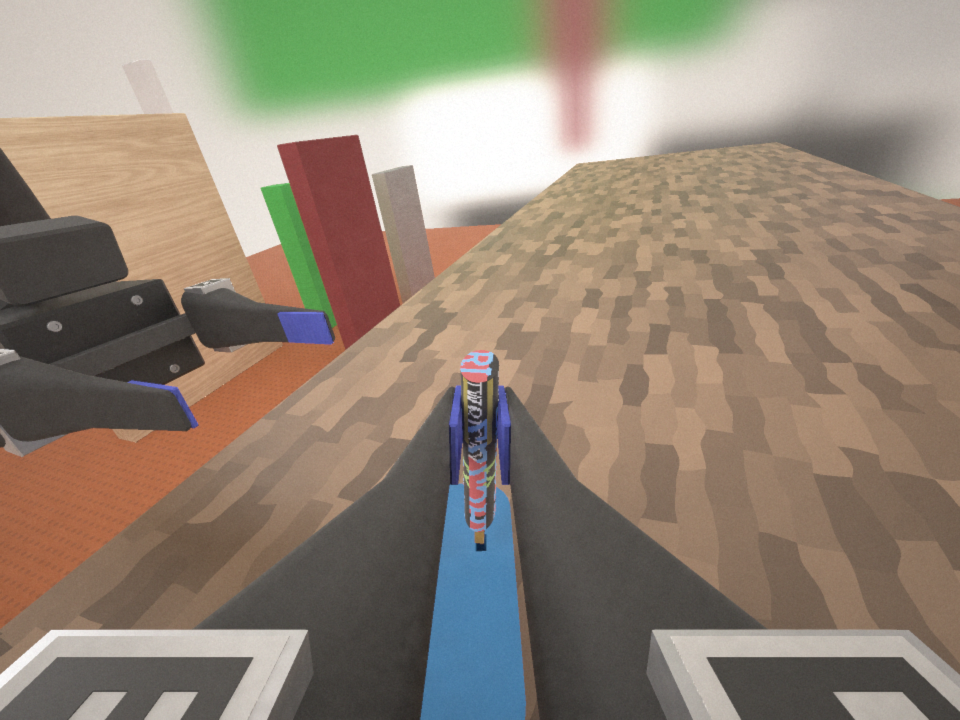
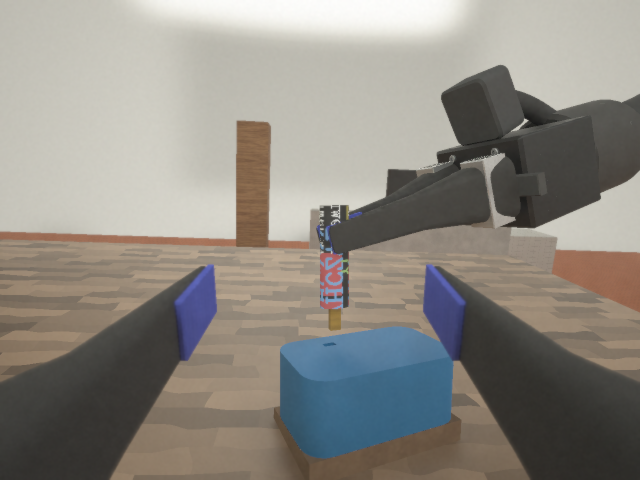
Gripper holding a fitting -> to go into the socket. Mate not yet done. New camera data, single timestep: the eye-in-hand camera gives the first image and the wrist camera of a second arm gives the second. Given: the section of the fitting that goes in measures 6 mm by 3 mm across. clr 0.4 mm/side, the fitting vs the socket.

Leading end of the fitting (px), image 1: (479, 535)
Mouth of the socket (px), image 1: (481, 542)
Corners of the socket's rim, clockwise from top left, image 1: (475, 534), (486, 533), (486, 551), (475, 551)
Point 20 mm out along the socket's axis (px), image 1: (478, 503)
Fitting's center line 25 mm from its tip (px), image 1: (479, 482)
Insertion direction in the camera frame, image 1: [0.03, 0.87, 0.50]
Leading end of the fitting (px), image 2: (334, 329)
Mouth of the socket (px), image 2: (329, 344)
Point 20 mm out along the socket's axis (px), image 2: (329, 308)
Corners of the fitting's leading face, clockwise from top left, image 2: (328, 329), (338, 328), (340, 329), (330, 330)
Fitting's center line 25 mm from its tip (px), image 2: (334, 283)
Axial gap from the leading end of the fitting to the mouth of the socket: 8 mm
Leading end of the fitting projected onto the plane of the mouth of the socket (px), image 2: (334, 343)
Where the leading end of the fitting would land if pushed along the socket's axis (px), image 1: (480, 550)

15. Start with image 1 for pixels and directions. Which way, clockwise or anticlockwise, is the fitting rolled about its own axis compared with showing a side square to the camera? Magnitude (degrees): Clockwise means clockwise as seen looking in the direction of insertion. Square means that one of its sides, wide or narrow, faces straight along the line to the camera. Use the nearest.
5 degrees clockwise

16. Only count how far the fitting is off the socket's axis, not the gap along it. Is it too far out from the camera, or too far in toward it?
Too far in toward the camera, 3 mm.

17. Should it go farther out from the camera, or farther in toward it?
Farther out from the camera, 3 mm.

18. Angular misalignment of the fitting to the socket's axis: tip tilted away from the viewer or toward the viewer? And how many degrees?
0 degrees

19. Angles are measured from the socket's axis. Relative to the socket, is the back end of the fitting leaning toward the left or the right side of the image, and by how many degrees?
Toward the right side, 2 degrees

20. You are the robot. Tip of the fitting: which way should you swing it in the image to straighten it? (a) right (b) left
a

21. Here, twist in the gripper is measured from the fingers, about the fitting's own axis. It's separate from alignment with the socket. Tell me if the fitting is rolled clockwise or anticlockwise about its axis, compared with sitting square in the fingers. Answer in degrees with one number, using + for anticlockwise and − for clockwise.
-5

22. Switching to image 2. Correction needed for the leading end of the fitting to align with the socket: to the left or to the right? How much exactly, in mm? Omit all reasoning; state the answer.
3 mm left

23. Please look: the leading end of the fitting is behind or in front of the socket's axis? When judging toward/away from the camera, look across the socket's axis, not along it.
Behind

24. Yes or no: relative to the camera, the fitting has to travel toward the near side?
Yes
